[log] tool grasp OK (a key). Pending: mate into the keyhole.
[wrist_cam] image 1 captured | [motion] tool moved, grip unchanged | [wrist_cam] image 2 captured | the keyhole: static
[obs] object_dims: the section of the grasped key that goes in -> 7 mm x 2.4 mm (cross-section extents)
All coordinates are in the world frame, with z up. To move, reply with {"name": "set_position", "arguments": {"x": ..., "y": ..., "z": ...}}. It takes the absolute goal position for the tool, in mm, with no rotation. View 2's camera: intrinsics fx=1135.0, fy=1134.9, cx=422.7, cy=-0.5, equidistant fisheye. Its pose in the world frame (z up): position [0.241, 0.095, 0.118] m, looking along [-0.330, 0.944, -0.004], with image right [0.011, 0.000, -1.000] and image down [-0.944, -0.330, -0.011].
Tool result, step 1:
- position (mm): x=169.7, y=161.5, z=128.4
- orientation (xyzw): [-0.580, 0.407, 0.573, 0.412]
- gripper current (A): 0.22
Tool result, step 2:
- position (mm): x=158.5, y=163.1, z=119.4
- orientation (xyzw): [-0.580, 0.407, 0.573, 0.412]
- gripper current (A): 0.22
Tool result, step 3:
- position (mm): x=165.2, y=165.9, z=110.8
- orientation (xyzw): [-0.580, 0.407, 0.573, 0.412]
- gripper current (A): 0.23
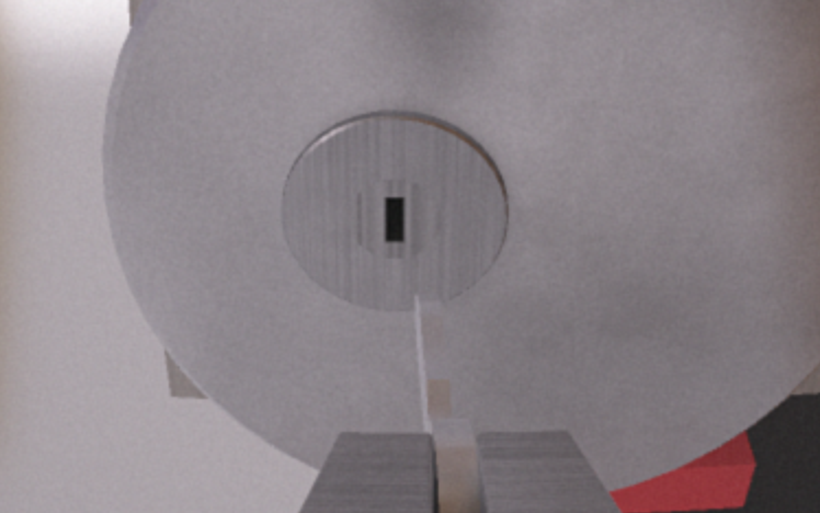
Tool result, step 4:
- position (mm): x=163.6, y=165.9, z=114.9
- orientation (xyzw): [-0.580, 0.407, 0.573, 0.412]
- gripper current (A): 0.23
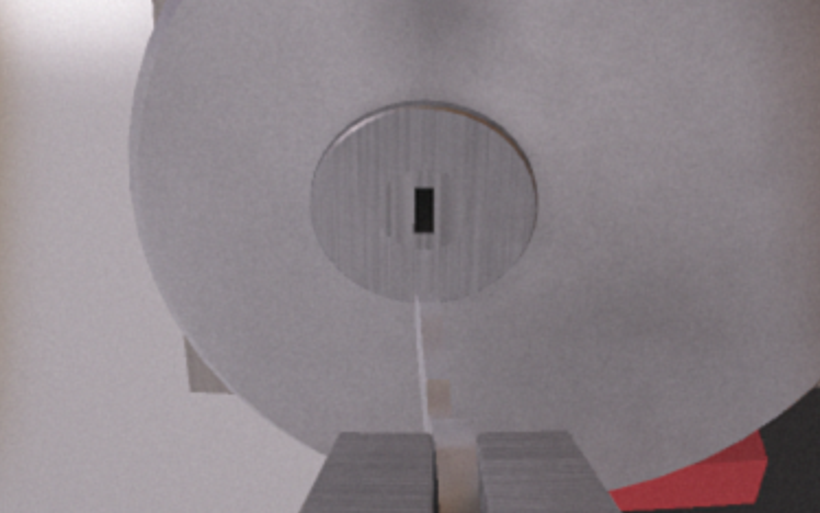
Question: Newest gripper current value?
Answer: 0.23 A

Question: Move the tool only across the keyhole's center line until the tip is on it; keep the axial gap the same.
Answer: {"name": "set_position", "arguments": {"x": 160.0, "y": 165.9, "z": 115.1}}
